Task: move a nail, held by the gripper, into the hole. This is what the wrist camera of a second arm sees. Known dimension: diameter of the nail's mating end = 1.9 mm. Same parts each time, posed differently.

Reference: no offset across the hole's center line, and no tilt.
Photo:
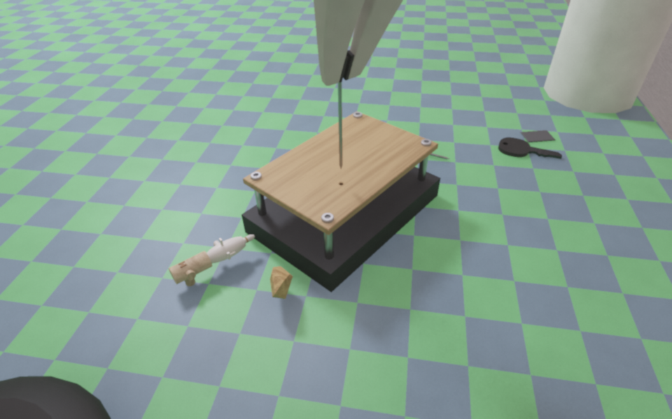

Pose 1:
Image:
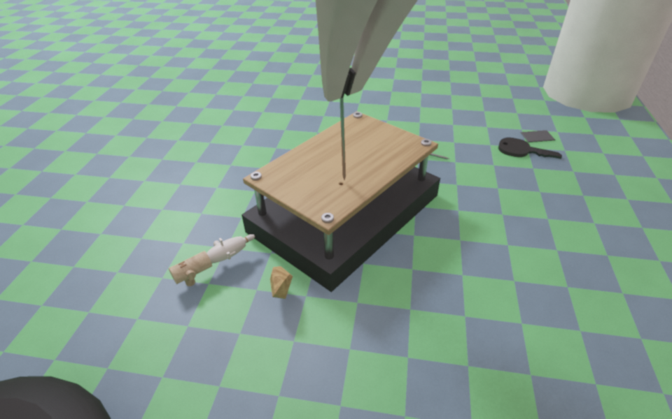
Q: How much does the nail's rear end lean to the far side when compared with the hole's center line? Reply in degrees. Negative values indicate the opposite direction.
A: 0

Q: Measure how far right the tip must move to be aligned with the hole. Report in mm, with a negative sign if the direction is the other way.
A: -2

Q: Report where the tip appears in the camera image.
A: (344, 180)

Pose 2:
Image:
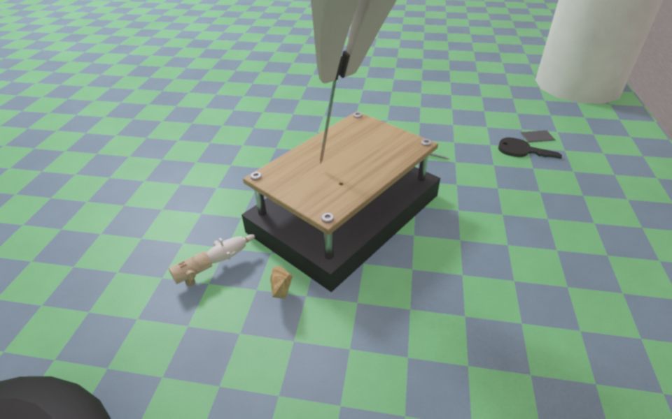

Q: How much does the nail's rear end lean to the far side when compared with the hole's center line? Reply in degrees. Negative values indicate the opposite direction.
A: 4

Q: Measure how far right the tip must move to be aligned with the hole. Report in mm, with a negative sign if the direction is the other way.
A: 11

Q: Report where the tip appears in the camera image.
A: (320, 163)

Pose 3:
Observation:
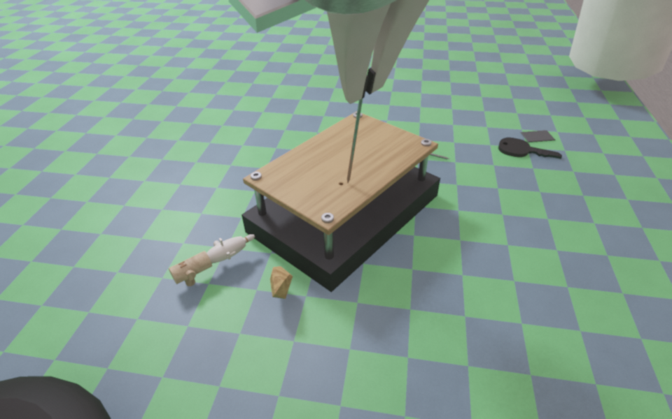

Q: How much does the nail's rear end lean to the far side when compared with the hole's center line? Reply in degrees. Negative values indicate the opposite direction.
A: 6

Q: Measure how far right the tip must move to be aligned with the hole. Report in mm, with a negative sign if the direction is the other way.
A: -4

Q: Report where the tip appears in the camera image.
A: (347, 183)

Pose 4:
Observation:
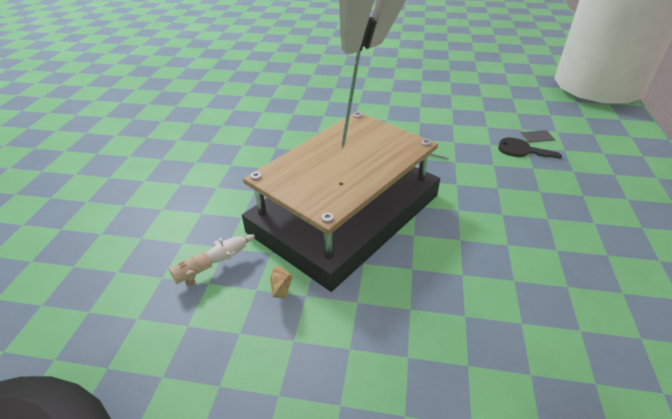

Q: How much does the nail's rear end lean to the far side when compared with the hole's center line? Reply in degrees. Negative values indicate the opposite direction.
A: 5

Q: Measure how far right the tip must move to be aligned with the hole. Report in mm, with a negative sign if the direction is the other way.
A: -1

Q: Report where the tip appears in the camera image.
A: (342, 148)

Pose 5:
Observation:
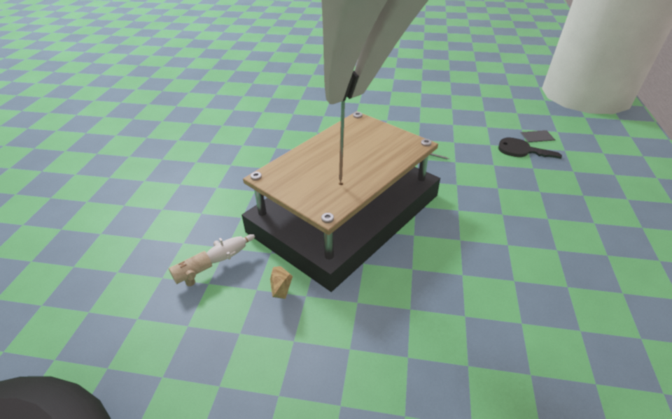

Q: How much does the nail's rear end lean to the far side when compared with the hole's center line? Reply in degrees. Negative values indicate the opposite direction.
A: -1

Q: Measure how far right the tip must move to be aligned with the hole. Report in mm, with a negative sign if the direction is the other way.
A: 0

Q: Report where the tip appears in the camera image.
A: (340, 182)

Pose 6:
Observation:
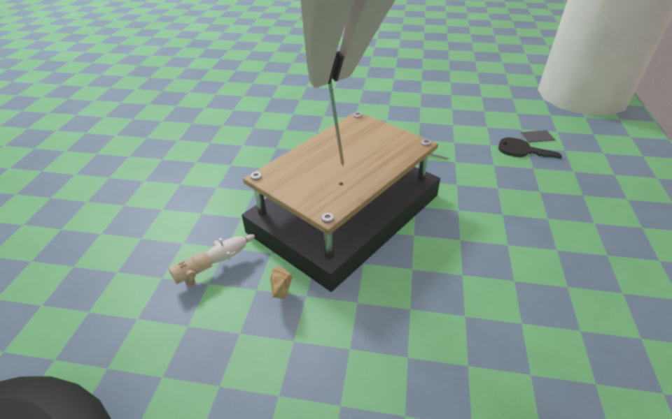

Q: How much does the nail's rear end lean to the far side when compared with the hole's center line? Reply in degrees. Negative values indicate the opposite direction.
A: -5

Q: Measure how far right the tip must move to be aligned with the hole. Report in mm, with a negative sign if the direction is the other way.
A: -1

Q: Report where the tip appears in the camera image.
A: (343, 166)

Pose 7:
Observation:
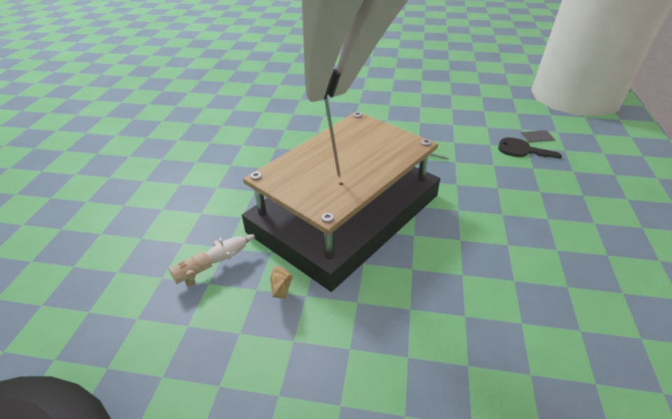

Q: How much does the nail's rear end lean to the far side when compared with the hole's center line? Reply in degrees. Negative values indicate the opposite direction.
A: -3

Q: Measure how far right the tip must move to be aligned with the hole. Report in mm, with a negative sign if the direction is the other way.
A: 1

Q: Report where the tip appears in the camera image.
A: (339, 178)
